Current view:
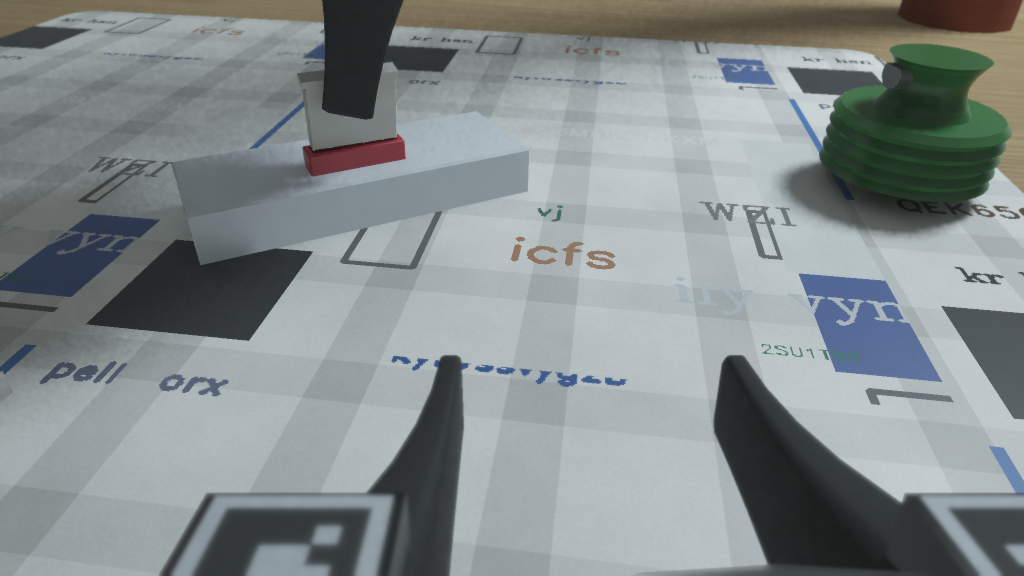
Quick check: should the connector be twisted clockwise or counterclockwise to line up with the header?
counterclockwise
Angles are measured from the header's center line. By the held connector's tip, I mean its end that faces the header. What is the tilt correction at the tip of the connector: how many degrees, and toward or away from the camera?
10° toward the camera
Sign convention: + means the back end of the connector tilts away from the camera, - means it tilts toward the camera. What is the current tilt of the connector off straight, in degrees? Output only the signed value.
-10
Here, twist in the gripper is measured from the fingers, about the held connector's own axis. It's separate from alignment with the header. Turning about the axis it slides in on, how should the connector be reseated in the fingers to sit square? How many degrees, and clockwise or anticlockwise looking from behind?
17 degrees clockwise
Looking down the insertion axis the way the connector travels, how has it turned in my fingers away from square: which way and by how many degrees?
Counterclockwise, 17 degrees
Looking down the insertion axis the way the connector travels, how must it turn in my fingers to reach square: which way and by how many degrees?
Clockwise, 17 degrees
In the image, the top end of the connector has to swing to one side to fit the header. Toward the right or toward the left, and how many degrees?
Toward the left, 2°
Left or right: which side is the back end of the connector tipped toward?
Right
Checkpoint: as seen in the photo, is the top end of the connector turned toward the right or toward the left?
right
